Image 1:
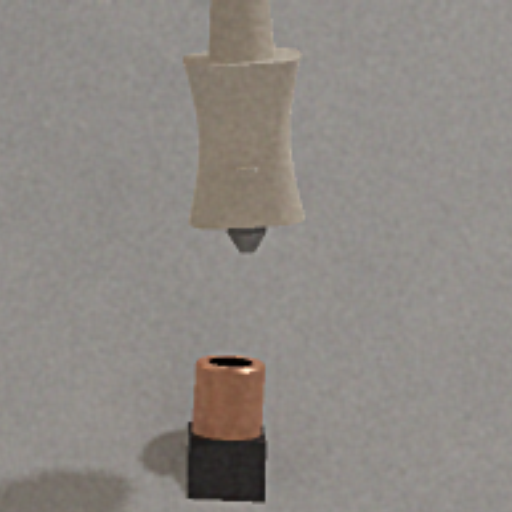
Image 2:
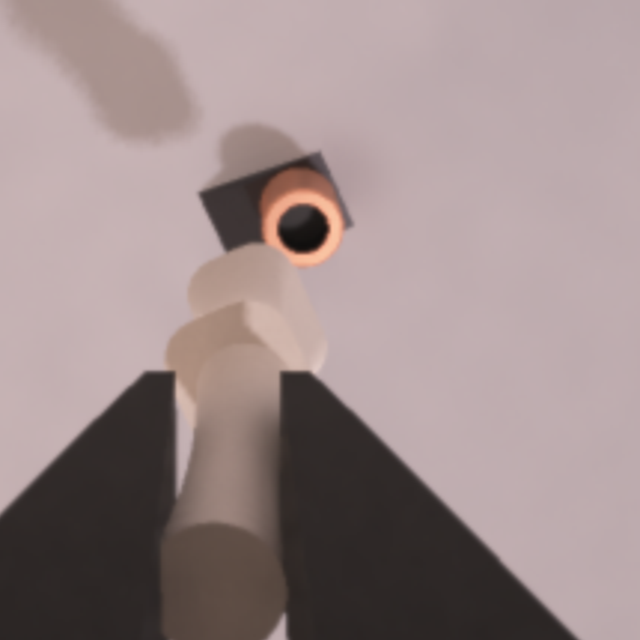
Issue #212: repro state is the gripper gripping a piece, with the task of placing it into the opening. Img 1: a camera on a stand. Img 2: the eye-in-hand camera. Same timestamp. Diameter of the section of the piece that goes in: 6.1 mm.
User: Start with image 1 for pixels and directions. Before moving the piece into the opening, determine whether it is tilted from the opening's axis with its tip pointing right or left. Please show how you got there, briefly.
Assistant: Tip at [247, 251]
30 mm back along its center line: [241, 57]
If it were straight, that would be at [259, 56]
The difference has a component of 18.1 px left
At about 6.65 px/mm, that's 18.1 / 6.65 = 2.7 mm
Its rear end leans asin(2.7 / 30) = 5° that way, so its tip points right
So: Right

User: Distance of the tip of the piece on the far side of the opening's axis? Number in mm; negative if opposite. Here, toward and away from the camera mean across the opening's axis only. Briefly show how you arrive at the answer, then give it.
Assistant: Image 1: tip at [247, 251], opening at [230, 362]
Image 2: tip at [259, 308], opening at [303, 229]
Let g be the gap along the axis, d the offset away from image 1's camera, and s the offset to the right in image 1
s ≈ 1.5 mm
In image 1 it looks 17.0 mm out along the axis: 0.98 g + 0.22 d = 17.0
In image 2 it looks -7.1 mm across the axis (right is positive): 0.98 d + 0.2 s = -7.1
Solving: g = 19.0 mm, d = -7.6 mm
So: -7.6

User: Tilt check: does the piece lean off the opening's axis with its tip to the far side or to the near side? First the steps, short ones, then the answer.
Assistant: If it were straight, the piece would be seen about 79° from end-on
It's seen about 77° from end-on
Its rear end leans 79 - 77 = 2° to the near side, so its tip points to the far side
So: Far side
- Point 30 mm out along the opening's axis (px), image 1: [242, 173]
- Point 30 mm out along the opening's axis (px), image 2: [317, 306]
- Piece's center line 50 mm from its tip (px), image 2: [234, 471]
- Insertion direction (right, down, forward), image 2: [0.00, -0.18, 0.98]
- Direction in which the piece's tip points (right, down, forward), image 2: [0.07, -0.10, 0.99]
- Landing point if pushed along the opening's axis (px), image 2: [255, 259]
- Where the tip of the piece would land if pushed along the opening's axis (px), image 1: [240, 373]

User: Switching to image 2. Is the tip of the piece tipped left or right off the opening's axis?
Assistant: Right

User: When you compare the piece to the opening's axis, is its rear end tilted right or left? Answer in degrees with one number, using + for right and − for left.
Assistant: -3
